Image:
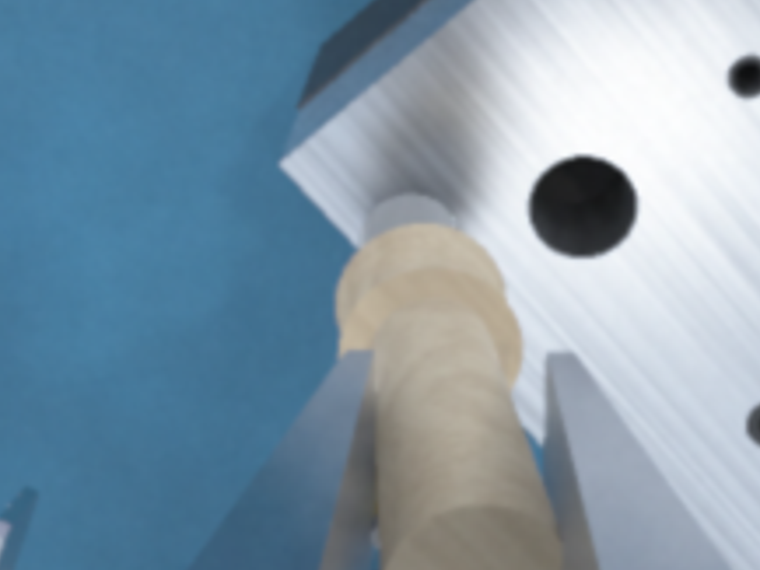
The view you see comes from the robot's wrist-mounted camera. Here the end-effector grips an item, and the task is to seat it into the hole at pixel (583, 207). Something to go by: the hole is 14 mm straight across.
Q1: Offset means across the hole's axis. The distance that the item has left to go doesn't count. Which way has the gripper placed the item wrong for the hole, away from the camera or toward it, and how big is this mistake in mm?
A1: Away from the camera, 2.0 mm.
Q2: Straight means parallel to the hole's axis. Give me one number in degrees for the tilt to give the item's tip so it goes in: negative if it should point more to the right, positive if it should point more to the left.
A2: -6°
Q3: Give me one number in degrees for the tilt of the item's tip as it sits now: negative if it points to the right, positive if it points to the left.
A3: +6°
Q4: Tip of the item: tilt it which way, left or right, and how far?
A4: 6° to the right
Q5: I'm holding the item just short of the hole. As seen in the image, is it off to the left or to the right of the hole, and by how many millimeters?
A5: To the left, 23.5 mm
